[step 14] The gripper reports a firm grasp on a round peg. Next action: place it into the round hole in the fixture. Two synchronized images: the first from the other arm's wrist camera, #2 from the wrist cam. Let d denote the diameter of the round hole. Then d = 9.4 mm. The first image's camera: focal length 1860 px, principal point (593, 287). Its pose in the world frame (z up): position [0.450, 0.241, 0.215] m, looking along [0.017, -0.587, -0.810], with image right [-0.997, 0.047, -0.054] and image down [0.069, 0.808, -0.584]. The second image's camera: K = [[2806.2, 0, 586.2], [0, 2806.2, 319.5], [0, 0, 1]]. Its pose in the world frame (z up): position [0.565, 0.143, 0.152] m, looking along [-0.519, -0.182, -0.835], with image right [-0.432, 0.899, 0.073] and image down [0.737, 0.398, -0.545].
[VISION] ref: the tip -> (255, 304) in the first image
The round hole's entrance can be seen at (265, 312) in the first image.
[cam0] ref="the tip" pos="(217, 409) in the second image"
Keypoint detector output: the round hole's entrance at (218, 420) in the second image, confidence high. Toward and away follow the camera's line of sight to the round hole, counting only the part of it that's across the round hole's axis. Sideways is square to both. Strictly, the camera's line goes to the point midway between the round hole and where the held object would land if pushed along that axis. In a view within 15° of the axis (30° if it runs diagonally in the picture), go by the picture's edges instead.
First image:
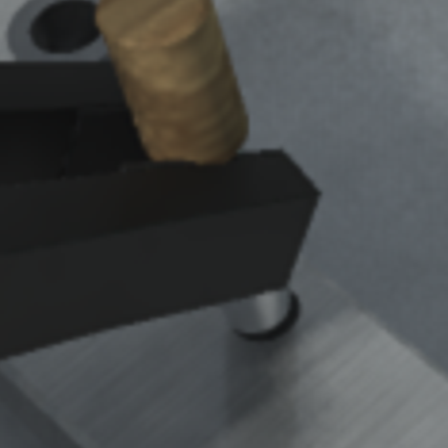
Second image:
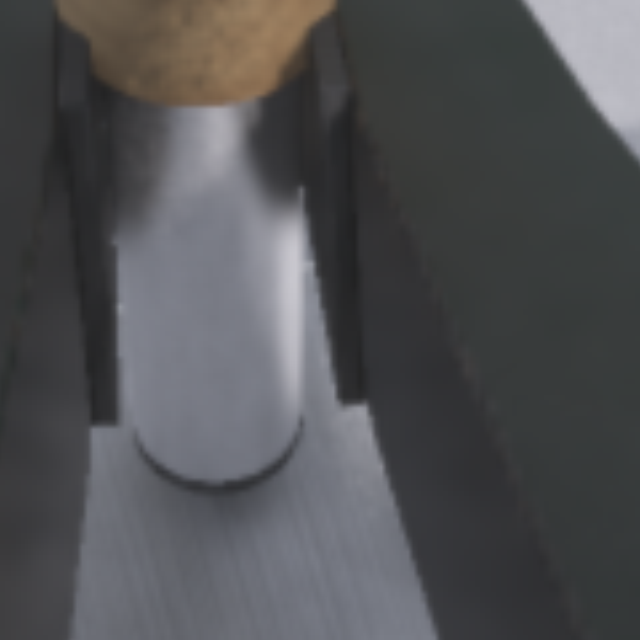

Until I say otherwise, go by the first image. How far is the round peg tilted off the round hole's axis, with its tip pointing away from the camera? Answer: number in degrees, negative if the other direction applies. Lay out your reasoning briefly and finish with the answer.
Tip at (255, 304)
50 mm back along its center line: (165, 40)
If it were straight, that would be at (162, 37)
The difference has a component of 4.0 px toward the camera
At about 6.55 px/mm, that's 4.0 / 6.55 = 0.6 mm
Its top leans asin(0.6 / 50) = 1° that way, so its tip points away from the camera
Answer: 1
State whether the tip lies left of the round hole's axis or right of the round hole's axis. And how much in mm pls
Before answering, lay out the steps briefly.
Tip at (255, 304), round hole at (265, 312)
Gap along the axis ≈ 2.6 mm
Pushed straight in, it lands at (259, 315)
Its miss has a component of 6.3 px left
Scale that way ≈ 7.73 px/mm
Offset = 6.3 / 7.73 = 0.8 mm
Answer: Left, 0.8 mm
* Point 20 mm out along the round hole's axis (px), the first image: (233, 218)
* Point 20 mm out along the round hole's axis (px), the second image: (203, 211)
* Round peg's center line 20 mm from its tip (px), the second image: (206, 193)
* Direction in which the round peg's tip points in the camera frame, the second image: [-0.09, 0.55, 0.83]
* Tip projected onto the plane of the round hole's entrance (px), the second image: (218, 433)
